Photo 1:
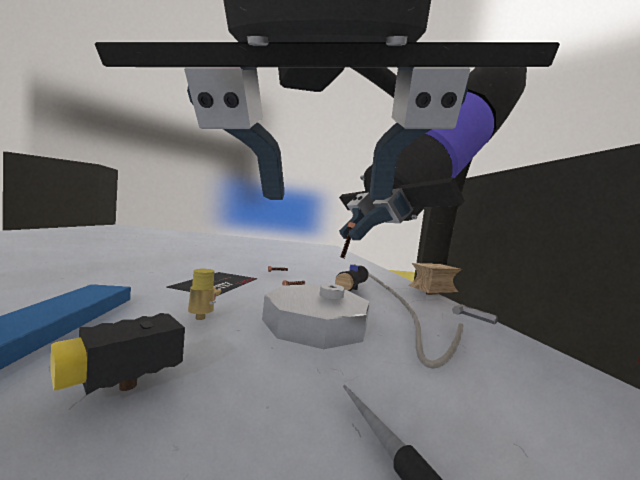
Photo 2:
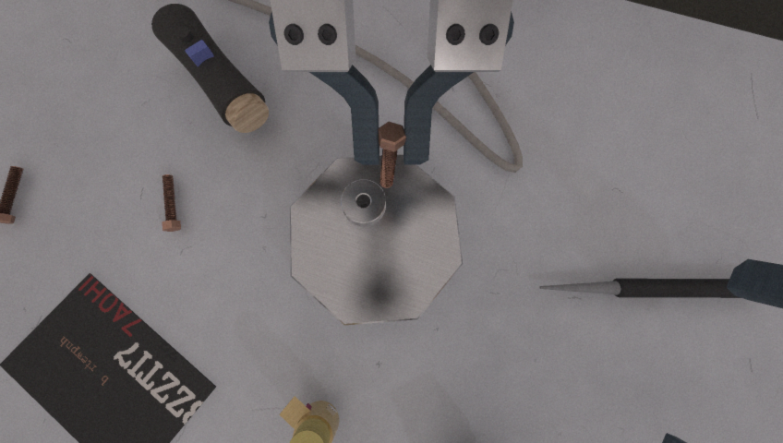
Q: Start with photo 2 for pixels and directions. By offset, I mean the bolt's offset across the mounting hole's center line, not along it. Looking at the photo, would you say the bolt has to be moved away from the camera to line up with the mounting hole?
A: Yes

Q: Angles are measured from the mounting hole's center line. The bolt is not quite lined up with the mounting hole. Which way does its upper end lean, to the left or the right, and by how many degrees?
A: To the right, 3°

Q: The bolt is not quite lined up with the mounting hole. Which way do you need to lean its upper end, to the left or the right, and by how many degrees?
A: To the left, 3°

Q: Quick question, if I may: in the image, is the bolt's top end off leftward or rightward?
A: It is off 3° rightward.

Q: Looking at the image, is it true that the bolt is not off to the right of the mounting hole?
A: No

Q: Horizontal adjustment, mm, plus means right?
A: -10 mm

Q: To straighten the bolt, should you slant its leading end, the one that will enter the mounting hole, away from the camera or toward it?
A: away
